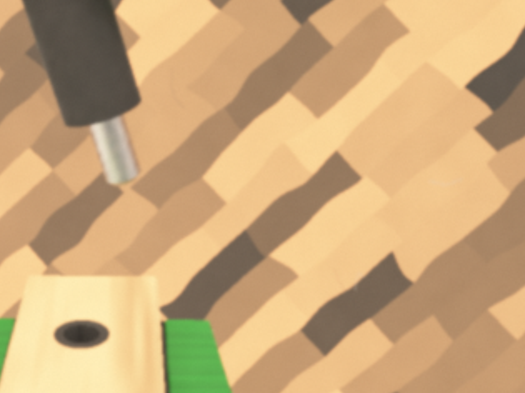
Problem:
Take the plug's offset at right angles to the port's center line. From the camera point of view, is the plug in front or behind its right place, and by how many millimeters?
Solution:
In front, 4.1 mm

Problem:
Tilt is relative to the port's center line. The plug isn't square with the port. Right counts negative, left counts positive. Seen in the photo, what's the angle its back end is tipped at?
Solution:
17°

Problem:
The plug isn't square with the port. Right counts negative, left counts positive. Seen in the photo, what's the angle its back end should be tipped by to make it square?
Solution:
-17°

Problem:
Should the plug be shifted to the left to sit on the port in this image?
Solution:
Yes

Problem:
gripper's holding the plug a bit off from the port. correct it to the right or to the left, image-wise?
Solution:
to the left

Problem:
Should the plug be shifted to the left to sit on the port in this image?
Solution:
Yes
